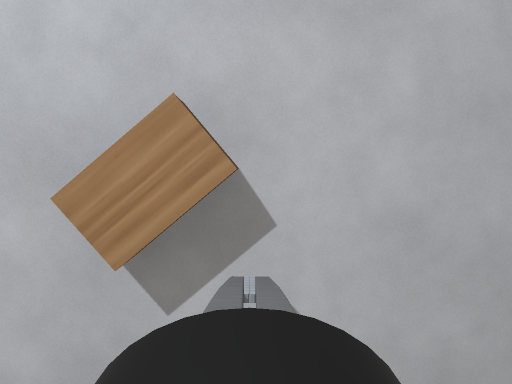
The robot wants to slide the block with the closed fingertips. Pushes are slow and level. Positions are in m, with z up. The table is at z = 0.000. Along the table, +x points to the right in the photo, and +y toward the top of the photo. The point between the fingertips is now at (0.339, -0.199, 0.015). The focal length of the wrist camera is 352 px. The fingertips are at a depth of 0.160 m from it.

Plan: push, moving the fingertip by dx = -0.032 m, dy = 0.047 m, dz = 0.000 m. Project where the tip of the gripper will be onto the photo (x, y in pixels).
(177, 177)

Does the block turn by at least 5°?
Yes.

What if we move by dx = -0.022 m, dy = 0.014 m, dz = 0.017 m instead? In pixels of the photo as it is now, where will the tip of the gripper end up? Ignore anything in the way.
(194, 259)

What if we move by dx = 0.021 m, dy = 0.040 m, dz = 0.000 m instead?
(297, 192)

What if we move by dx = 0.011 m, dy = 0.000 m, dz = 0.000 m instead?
(275, 280)

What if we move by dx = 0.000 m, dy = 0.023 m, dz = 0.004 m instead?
(249, 231)
